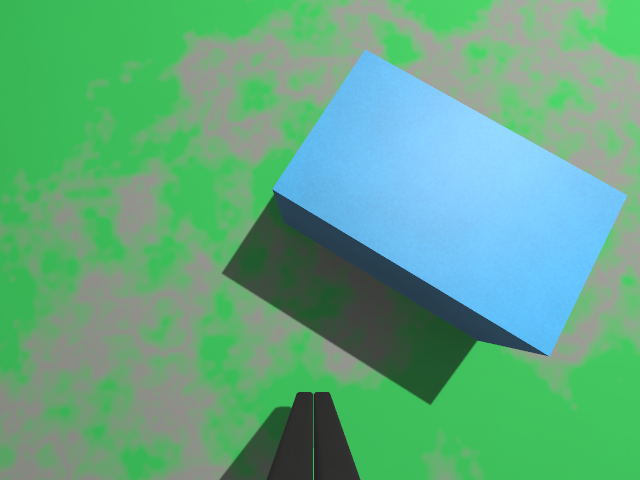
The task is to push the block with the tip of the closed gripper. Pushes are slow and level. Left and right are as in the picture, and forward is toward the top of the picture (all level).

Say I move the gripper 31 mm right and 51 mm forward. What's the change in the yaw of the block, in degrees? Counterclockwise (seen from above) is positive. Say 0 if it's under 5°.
0

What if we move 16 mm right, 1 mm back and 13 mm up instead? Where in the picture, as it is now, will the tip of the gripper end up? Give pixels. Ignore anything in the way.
[367, 412]

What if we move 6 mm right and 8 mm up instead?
[333, 405]
